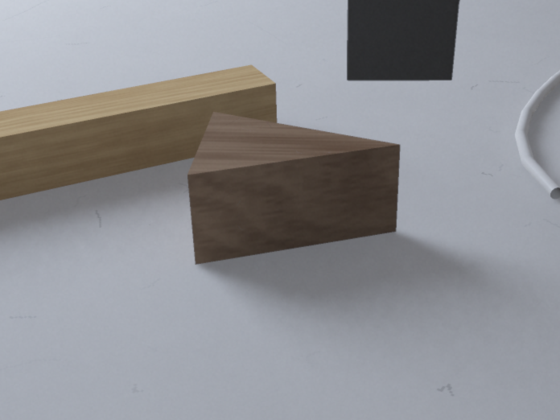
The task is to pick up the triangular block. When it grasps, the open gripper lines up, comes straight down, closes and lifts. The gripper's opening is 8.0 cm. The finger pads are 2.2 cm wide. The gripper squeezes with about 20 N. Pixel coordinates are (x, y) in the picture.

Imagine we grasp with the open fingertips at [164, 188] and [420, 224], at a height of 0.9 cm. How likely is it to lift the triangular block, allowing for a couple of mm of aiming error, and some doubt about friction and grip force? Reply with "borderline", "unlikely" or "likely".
borderline
